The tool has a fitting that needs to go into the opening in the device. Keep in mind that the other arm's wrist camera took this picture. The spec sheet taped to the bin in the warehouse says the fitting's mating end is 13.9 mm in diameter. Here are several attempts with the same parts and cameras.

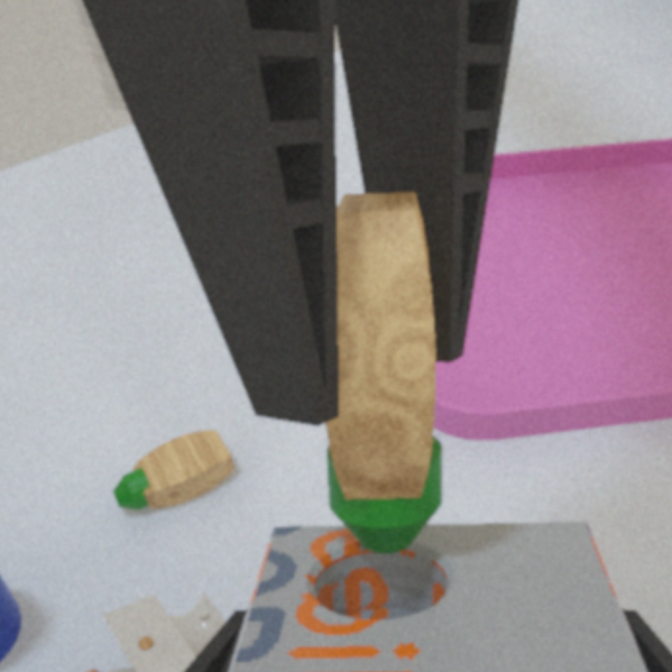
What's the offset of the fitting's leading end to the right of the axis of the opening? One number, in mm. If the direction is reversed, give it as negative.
+0.8
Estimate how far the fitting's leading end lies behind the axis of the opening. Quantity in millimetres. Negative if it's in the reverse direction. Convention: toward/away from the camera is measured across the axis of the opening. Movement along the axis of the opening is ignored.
+6.6
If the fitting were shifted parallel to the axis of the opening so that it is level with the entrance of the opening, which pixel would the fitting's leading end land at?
(387, 547)
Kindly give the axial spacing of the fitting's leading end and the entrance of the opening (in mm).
1.0

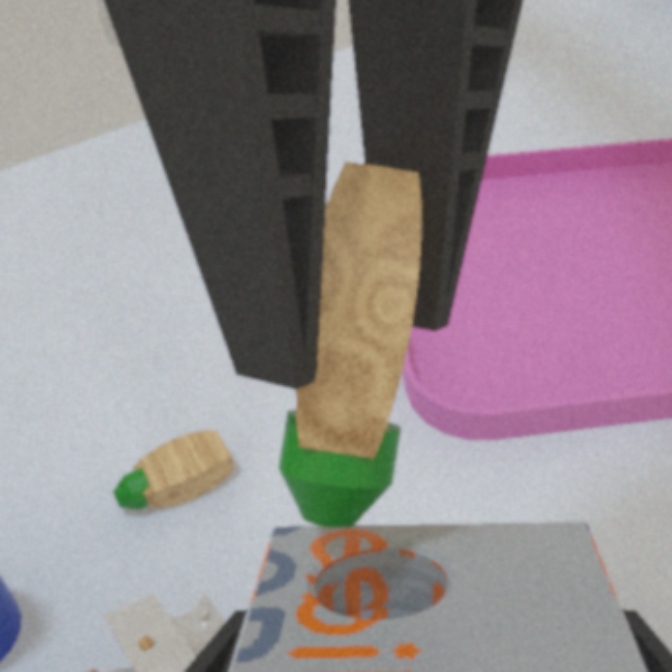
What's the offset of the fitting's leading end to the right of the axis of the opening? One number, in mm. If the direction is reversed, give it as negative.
-6.0
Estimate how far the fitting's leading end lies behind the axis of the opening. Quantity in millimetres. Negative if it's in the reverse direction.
+5.2
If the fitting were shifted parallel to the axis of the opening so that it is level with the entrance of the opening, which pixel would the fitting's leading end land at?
(329, 556)
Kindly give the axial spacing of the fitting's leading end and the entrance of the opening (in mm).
4.8

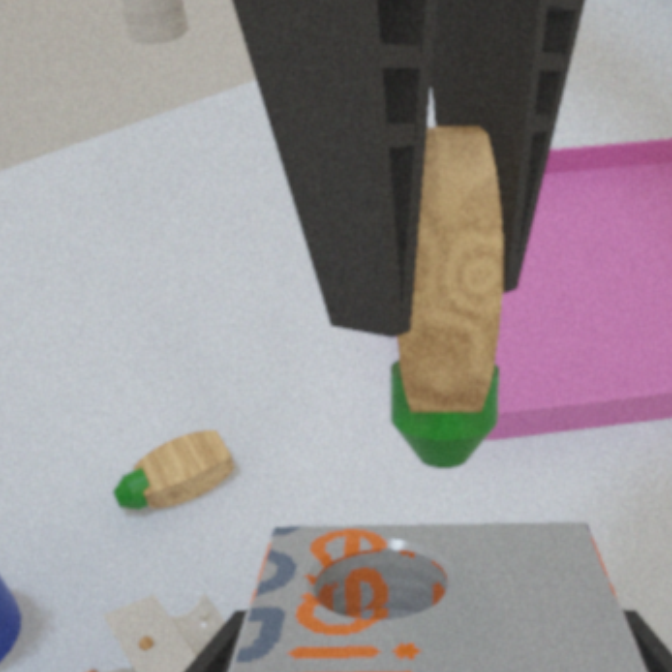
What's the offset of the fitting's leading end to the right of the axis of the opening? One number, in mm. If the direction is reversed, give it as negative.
+7.8
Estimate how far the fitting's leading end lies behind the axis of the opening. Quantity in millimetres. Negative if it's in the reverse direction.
+14.6
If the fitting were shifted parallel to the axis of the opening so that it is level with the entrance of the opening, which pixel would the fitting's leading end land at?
(443, 516)
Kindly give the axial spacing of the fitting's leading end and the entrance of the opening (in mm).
8.3

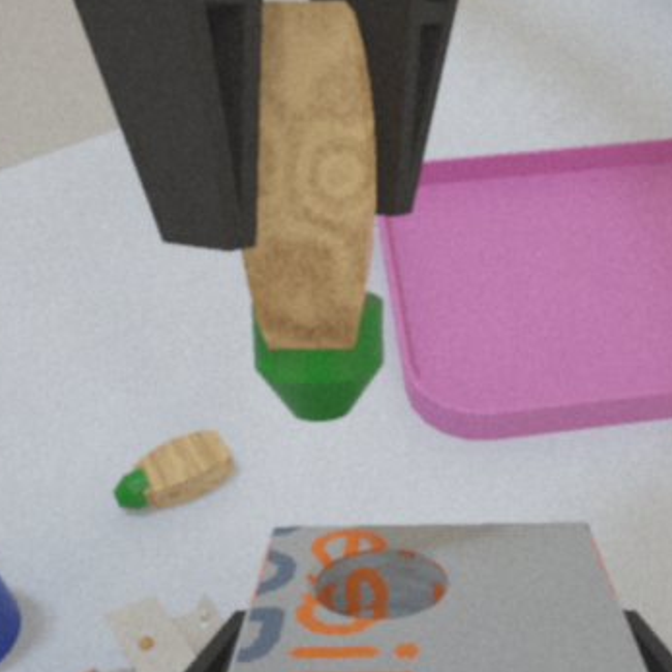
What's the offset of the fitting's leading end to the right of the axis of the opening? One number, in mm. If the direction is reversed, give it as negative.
-6.1
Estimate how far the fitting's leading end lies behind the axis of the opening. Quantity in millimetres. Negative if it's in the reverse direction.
-0.4
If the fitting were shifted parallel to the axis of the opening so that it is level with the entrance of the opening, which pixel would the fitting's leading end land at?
(327, 581)
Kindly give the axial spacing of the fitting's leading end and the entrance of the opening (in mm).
20.9

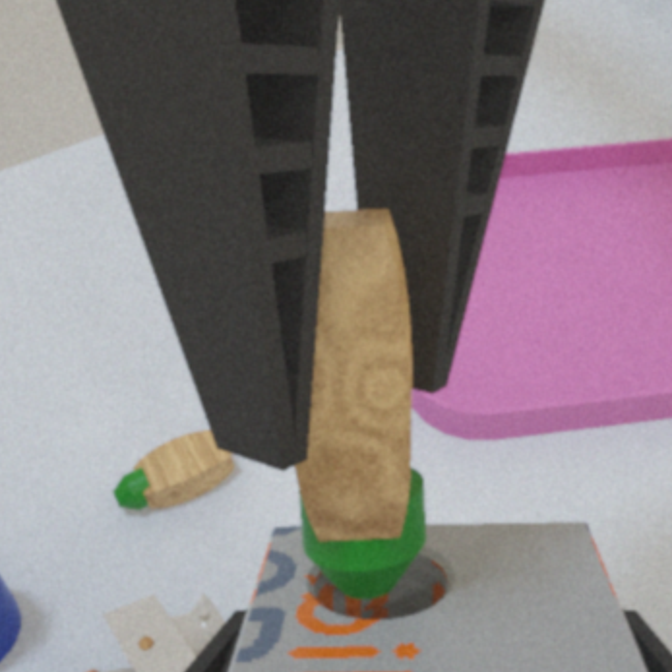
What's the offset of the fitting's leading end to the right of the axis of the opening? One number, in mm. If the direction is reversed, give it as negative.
-1.6
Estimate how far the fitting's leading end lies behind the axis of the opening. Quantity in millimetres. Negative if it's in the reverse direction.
-2.0
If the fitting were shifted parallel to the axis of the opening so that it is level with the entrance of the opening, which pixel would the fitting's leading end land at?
(367, 586)
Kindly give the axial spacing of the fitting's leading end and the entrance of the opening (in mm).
0.3

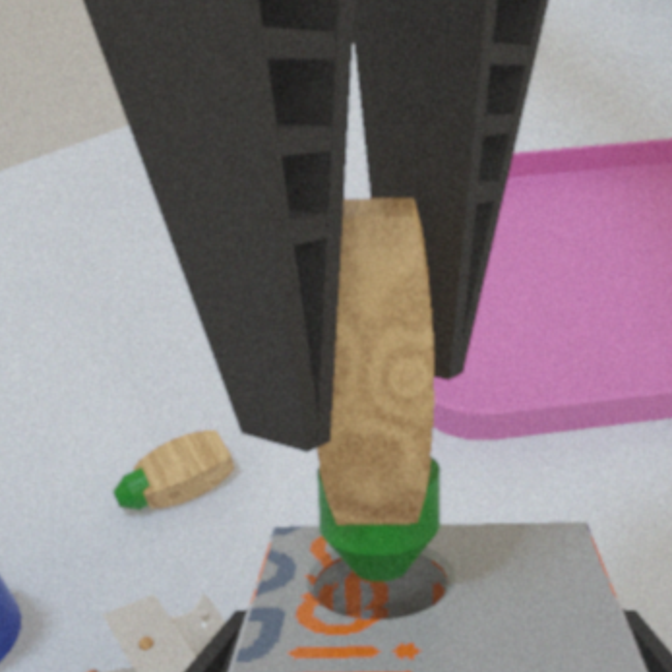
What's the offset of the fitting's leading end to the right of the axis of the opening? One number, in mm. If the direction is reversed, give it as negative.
0.0
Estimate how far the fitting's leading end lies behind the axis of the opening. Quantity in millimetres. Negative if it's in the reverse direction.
0.0
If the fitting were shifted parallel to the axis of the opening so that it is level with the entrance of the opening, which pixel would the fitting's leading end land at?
(381, 576)
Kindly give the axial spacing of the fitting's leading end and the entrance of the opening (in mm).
1.2

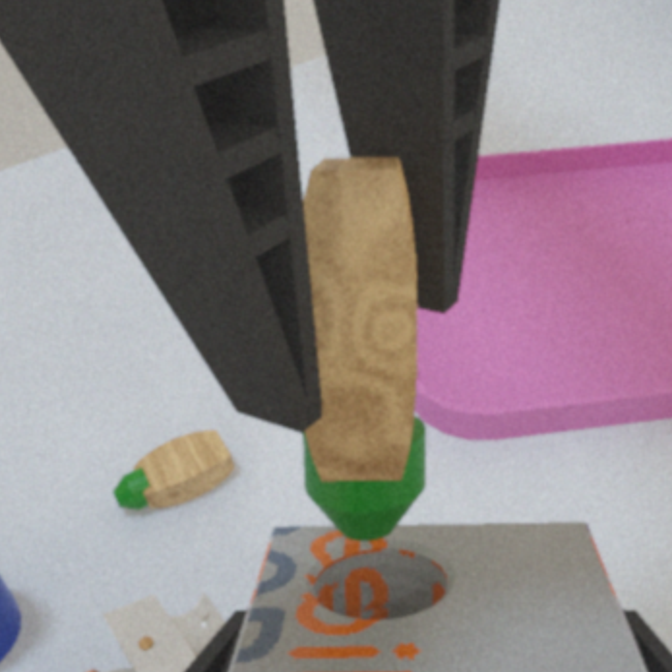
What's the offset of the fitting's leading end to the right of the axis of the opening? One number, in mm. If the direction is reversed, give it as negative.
-1.5
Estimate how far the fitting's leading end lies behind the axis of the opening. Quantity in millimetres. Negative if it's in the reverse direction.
+1.4
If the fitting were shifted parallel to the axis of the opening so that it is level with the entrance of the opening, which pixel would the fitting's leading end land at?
(367, 570)
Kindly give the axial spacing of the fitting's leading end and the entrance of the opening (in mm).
5.6
